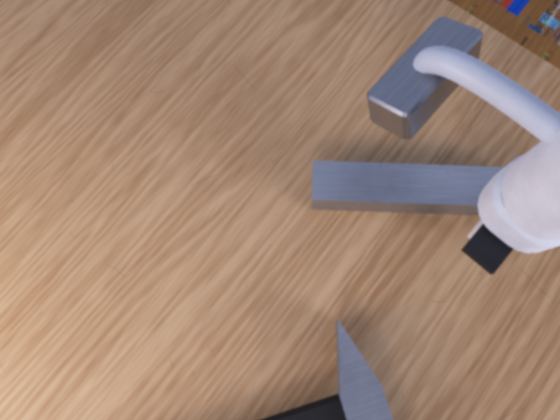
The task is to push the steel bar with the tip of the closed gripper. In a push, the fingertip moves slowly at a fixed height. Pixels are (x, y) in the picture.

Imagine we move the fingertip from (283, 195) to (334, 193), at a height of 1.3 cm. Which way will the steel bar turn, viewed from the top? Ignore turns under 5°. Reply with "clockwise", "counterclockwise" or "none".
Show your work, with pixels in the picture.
In the picture, it goes mostly right.
The center of mass is at (416, 189).
The push's line passes through the center of mass.
Pushing right, through the center of mass, slides it with almost no turn.
Answer: none
